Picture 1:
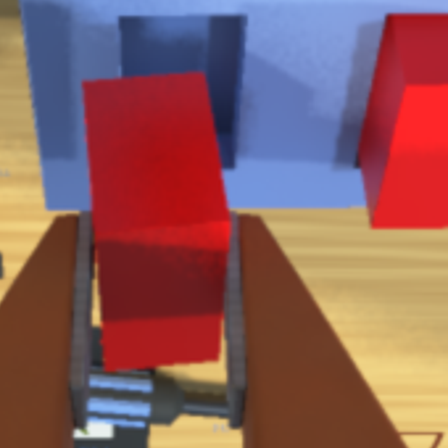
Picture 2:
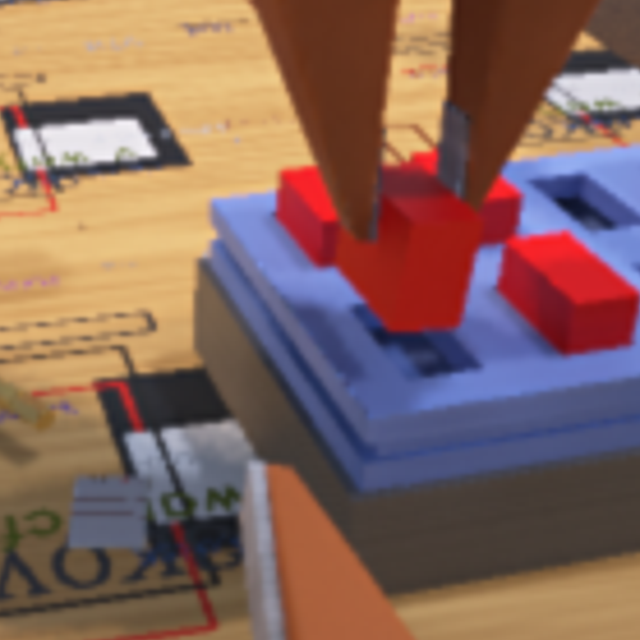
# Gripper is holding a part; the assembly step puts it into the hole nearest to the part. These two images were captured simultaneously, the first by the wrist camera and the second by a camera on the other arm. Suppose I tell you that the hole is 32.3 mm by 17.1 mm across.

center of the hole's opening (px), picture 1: (180, 98)
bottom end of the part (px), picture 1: (144, 154)
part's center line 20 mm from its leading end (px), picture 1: (159, 276)
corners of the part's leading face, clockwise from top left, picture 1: (81, 80), (203, 71), (197, 218), (92, 227)
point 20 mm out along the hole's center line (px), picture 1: (184, 212)
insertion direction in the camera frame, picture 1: [-0.01, -0.77, 0.64]
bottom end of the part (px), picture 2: (394, 296)
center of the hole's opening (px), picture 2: (412, 336)
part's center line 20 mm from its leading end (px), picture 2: (411, 208)
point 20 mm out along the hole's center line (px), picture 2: (423, 253)
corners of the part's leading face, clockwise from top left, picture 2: (333, 266), (397, 263), (460, 328), (390, 332)
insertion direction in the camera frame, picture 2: [0.04, 0.83, 0.55]
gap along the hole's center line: 11 mm
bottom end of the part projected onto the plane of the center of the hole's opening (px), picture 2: (389, 338)
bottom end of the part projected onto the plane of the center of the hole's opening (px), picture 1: (143, 97)

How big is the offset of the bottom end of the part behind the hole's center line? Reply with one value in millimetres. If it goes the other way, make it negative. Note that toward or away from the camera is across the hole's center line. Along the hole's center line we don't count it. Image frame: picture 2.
-2

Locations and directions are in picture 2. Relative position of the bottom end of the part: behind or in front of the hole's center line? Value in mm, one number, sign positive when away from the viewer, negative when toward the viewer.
-2

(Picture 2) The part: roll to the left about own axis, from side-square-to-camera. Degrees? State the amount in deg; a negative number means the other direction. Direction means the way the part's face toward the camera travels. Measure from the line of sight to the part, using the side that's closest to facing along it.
-29

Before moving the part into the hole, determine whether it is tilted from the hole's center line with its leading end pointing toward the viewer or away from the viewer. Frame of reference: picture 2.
toward

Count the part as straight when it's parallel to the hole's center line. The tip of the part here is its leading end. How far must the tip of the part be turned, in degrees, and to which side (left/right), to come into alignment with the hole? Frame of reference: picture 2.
4 degrees, right

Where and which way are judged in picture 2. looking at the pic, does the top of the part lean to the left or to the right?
right

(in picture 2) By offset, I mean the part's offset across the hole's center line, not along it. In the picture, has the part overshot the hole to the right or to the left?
It has overshot to the left.
